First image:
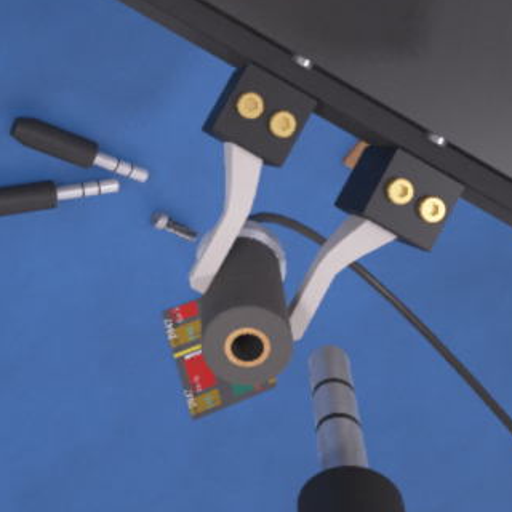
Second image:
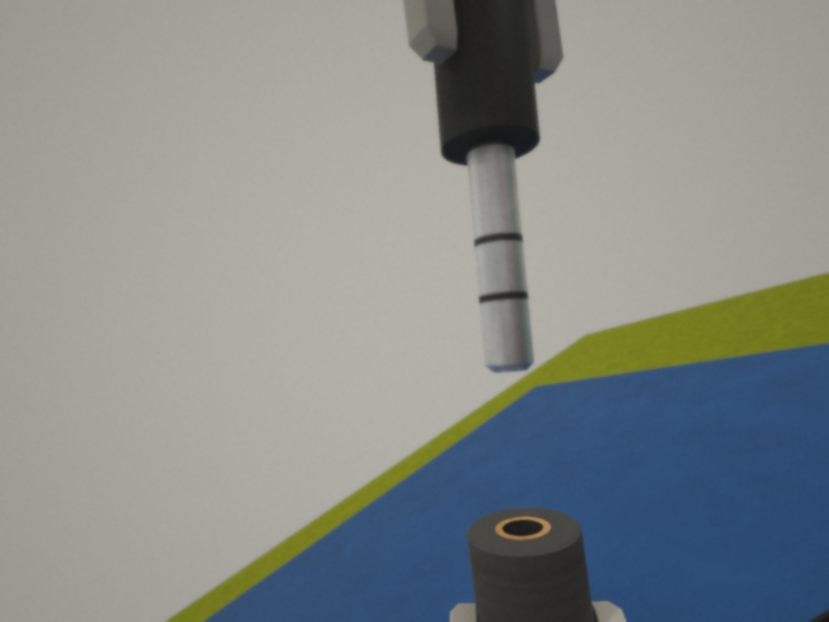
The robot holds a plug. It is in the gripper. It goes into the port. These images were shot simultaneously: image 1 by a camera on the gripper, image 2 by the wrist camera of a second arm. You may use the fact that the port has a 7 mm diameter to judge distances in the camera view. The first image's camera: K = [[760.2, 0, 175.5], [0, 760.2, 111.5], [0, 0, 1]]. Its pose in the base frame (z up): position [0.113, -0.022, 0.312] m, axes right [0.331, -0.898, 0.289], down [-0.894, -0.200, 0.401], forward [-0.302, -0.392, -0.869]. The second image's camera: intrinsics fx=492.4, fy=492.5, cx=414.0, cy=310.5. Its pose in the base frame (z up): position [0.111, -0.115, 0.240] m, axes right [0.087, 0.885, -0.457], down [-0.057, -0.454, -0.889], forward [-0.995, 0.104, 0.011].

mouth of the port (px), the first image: [247, 347]
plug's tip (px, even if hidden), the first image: [328, 358]
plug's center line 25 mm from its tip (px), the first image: [345, 477]
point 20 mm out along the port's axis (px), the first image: [252, 413]
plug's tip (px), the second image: [509, 371]
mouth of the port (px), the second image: [522, 527]
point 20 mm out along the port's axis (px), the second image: [507, 410]
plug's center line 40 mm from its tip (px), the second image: [483, 76]
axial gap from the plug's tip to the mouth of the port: 29 mm
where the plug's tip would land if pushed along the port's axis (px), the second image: [539, 596]
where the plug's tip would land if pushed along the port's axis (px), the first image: [306, 269]
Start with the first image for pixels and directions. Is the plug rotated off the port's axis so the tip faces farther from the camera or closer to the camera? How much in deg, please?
0°
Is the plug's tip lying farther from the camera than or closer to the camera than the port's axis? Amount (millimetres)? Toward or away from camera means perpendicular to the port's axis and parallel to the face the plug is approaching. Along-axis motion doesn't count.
closer, 16 mm
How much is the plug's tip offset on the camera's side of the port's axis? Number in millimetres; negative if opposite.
16
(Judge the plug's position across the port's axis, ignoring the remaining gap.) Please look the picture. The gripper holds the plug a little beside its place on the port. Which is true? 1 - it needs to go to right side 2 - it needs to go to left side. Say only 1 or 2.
2
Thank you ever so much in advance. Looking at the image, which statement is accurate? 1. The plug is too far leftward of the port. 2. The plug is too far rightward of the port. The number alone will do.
2
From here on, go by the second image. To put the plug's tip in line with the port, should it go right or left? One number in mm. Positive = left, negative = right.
1
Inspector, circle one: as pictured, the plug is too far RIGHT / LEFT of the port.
Right
